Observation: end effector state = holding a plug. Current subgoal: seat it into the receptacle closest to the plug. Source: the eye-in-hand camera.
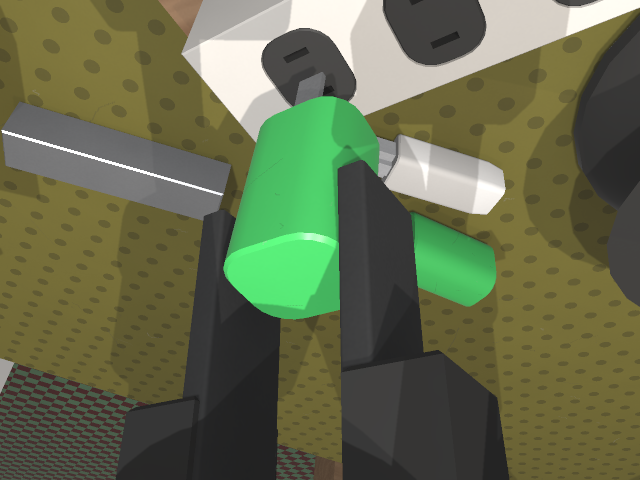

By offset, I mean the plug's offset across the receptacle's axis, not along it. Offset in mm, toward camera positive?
2.6 mm

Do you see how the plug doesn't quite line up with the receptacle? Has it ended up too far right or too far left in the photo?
It's ended up too far right.

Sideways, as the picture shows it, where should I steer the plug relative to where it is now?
Further left
